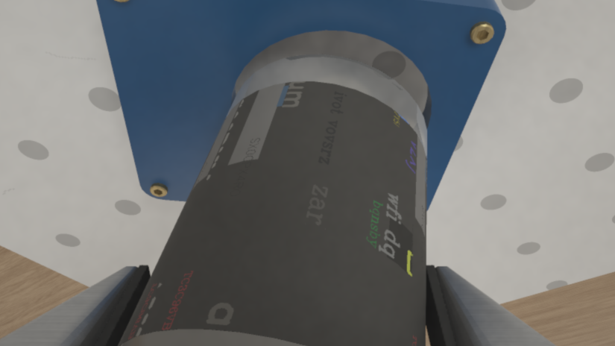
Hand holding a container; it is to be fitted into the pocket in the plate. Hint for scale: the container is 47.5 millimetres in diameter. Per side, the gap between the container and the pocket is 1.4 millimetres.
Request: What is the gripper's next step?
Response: Swing the container's back end 8° right, pivoting on its leading end. Then push it straight in.
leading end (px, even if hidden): (329, 130)
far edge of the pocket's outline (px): (330, 181)
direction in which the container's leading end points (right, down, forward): [0.14, -0.68, 0.72]
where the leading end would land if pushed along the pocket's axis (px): (329, 116)
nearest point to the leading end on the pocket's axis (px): (331, 130)
